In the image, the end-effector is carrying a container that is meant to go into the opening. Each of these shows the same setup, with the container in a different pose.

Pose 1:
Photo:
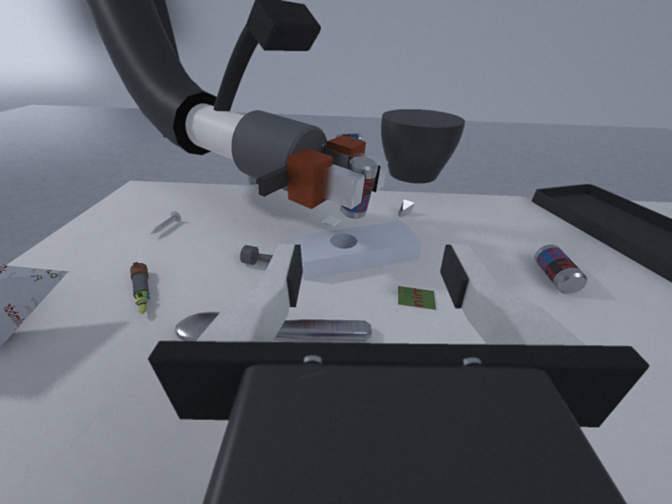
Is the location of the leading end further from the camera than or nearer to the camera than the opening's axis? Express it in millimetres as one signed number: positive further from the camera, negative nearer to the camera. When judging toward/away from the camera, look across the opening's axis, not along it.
-3
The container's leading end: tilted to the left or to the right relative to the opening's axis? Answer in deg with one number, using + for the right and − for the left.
-8

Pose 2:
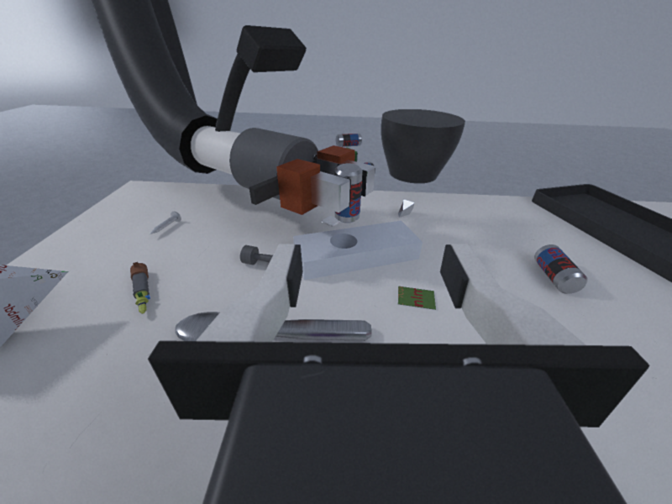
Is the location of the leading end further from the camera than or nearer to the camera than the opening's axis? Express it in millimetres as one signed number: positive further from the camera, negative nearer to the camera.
3
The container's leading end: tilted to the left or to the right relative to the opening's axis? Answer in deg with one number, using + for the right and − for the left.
1

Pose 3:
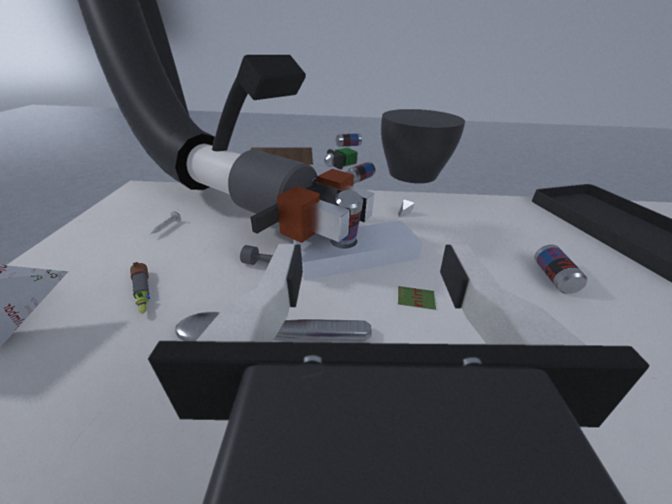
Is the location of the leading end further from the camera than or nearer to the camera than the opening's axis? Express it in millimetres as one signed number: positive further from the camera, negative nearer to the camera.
0
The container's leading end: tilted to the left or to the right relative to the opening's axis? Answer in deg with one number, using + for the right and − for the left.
-4
